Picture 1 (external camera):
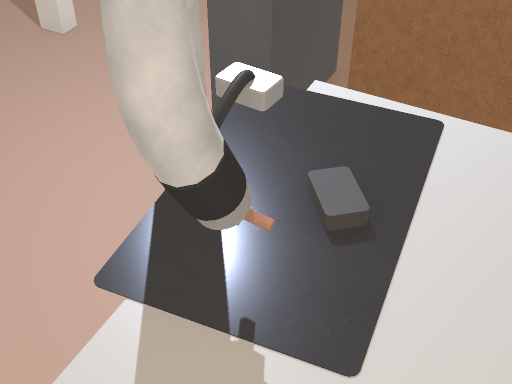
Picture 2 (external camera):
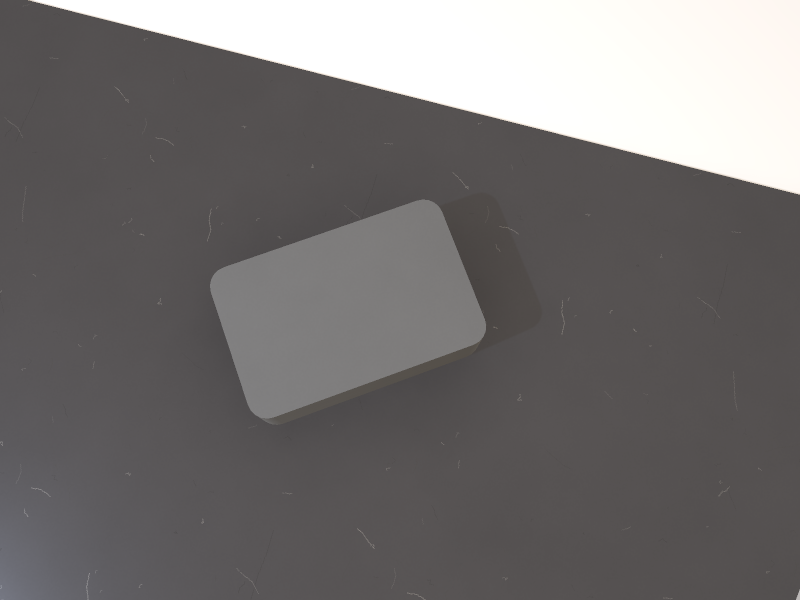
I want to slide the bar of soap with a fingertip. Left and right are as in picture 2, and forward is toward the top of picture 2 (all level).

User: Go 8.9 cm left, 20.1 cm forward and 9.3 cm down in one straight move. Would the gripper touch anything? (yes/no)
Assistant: yes
